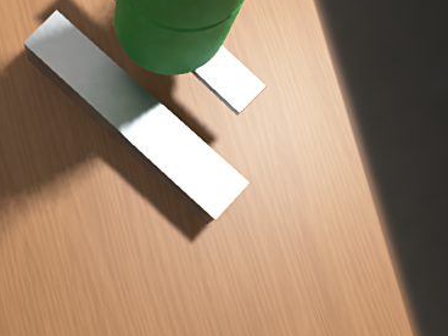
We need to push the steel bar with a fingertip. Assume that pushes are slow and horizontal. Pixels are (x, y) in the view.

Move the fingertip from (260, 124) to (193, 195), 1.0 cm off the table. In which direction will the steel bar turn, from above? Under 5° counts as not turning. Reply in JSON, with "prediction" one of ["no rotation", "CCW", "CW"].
{"prediction": "CW"}
